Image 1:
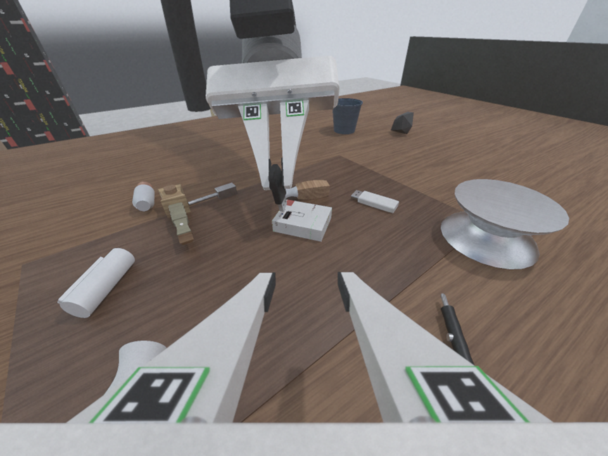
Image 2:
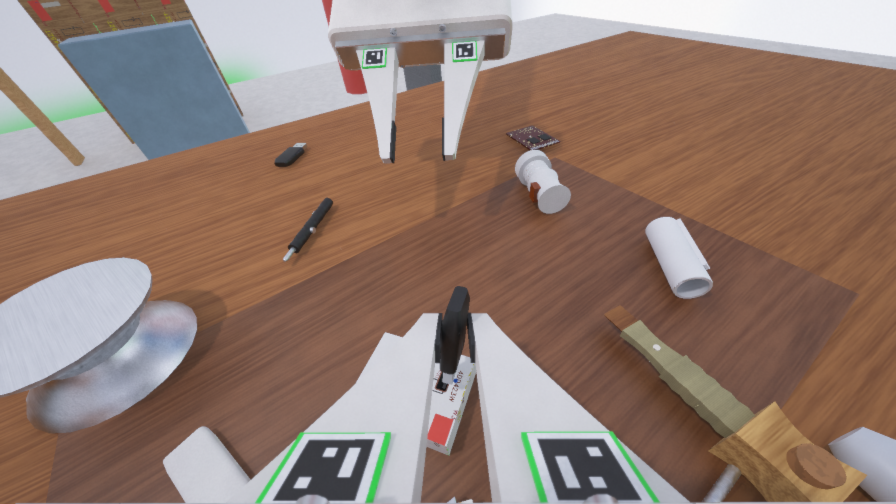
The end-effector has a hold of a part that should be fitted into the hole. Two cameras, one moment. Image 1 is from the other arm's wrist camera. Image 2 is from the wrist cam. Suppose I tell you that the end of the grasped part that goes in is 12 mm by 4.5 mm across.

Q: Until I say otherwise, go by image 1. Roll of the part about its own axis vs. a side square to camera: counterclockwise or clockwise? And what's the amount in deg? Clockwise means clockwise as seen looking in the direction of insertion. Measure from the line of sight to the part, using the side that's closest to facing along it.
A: Can't tell exactly from this view: probably between 43 degrees clockwise and 9 degrees clockwise. A closer look or another angle would help.

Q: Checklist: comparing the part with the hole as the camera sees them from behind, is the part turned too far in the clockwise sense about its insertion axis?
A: No

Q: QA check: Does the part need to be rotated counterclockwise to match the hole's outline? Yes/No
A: No

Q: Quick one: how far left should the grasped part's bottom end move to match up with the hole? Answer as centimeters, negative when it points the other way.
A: -0.32

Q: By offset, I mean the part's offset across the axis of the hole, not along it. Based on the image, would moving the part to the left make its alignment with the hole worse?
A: Yes

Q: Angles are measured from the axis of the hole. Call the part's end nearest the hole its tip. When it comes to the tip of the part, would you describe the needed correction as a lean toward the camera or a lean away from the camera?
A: Toward

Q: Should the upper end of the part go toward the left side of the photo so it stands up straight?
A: No

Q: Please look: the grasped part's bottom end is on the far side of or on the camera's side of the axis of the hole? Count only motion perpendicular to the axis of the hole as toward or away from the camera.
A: far side

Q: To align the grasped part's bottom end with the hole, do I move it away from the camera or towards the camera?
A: towards

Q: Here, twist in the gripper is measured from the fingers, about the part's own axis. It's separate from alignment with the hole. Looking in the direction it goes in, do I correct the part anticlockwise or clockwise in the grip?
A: anticlockwise

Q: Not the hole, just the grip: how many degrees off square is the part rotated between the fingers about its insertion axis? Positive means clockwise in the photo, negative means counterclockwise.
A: 15°

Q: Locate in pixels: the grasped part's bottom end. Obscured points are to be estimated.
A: [283, 207]

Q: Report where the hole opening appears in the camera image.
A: [287, 215]

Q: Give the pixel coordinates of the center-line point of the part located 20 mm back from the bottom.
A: [279, 191]

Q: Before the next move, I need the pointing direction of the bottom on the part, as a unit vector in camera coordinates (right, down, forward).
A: [0.13, 0.68, 0.72]

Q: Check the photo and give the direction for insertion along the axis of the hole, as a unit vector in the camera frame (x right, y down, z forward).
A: [0.01, 0.78, 0.63]

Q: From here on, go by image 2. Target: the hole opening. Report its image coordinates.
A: [445, 377]

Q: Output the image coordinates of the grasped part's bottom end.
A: [450, 372]

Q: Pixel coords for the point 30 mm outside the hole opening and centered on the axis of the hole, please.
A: [438, 344]

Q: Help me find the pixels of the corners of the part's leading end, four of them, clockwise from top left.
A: [449, 360], [459, 362], [452, 385], [442, 382]

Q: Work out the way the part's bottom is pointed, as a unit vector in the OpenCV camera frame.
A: [-0.06, 0.80, 0.60]

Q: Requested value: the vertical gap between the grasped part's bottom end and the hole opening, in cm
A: 0.83

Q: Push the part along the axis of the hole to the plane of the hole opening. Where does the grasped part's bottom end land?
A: [452, 380]

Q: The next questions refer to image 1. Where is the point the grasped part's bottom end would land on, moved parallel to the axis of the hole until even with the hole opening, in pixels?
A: [283, 214]

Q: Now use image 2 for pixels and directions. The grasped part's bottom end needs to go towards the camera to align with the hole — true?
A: no

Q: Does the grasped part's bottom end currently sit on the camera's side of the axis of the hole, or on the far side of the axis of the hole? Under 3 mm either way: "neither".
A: neither
